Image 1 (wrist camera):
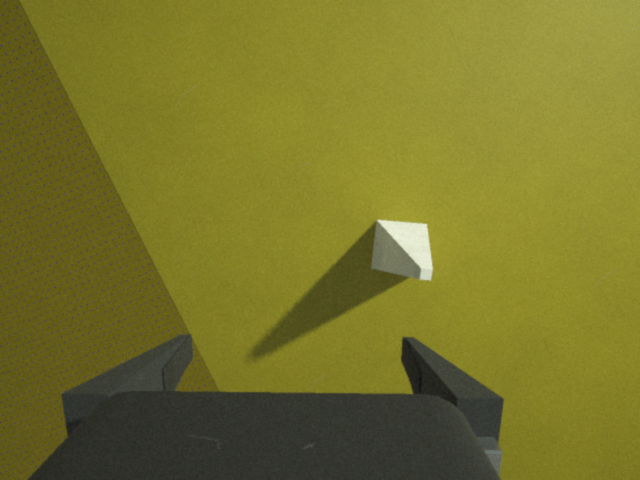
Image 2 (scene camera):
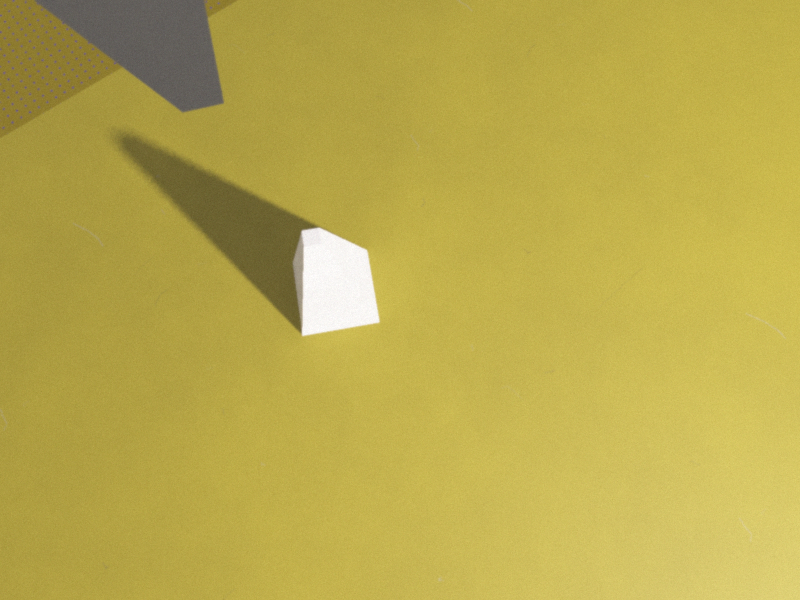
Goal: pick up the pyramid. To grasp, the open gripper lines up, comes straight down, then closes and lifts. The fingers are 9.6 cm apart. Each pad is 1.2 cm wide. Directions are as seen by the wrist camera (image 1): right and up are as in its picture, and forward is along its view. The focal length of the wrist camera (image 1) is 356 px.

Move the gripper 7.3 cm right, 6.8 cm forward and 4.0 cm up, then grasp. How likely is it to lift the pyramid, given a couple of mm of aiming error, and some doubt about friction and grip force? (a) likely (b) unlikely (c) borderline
a
